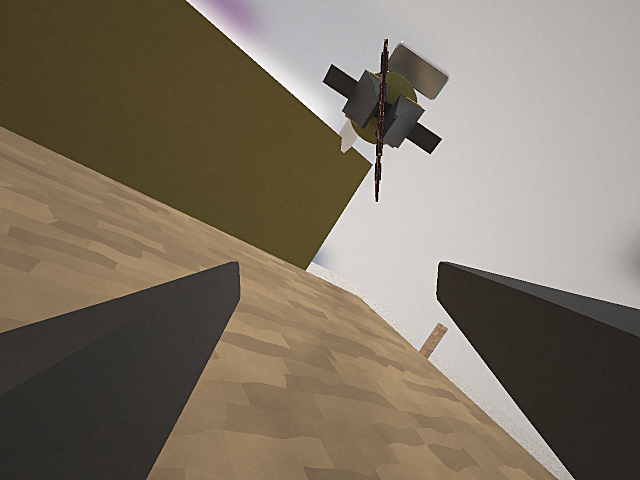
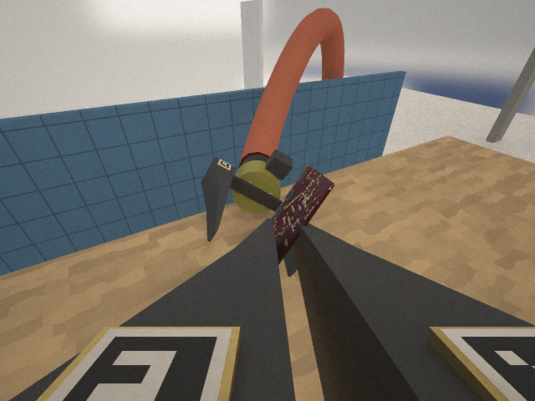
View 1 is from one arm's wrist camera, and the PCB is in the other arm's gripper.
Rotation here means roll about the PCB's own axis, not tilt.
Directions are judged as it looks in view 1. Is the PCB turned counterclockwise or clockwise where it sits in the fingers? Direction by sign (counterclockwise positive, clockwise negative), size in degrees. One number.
32
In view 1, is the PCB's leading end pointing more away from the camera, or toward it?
toward
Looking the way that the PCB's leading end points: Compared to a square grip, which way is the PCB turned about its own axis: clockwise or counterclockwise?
clockwise
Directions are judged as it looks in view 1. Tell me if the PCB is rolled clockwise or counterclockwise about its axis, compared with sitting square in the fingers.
counterclockwise
